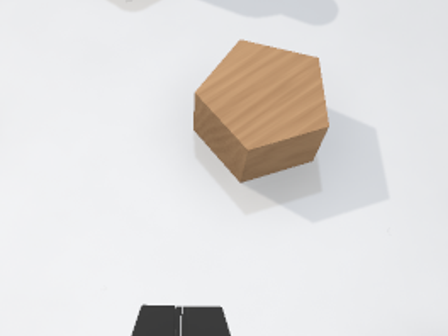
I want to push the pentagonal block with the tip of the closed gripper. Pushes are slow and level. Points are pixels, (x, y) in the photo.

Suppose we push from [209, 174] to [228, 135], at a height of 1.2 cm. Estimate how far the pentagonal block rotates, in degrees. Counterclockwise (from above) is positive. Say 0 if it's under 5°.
-10
